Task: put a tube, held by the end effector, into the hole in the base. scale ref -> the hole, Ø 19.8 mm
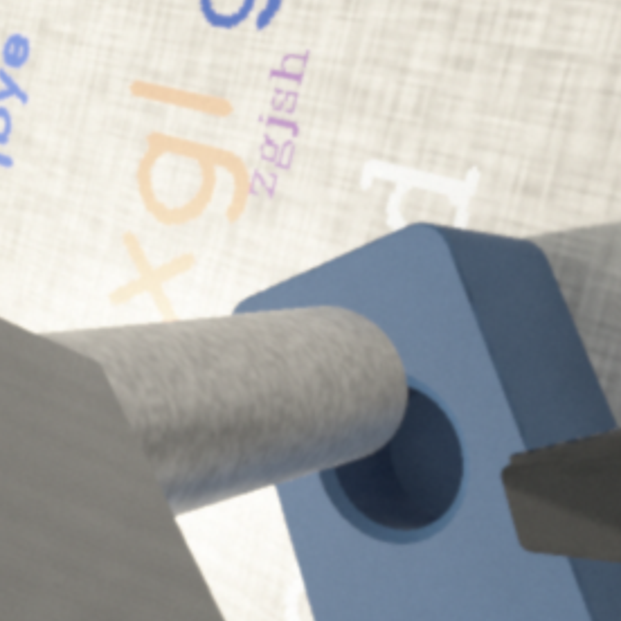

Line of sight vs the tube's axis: 24 degrees
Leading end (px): (330, 382)
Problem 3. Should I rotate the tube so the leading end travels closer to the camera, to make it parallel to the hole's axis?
Yes
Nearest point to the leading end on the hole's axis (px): (275, 460)
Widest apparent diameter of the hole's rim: 152 px
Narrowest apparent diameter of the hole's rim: 128 px
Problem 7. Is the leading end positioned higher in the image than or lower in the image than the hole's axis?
Higher
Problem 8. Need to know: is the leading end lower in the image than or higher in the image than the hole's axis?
Higher
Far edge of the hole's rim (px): (325, 455)
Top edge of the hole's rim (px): (380, 382)
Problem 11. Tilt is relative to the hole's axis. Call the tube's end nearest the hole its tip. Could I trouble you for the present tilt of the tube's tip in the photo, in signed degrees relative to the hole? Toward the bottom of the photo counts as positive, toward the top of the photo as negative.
-6°
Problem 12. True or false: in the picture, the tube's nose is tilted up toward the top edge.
True
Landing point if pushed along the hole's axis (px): (441, 384)
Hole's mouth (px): (387, 455)
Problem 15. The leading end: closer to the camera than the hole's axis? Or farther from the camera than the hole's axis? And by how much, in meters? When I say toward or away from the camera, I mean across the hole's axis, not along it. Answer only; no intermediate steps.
Closer, 0.009 m
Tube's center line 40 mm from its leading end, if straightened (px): (100, 377)
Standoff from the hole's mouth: 0.025 m
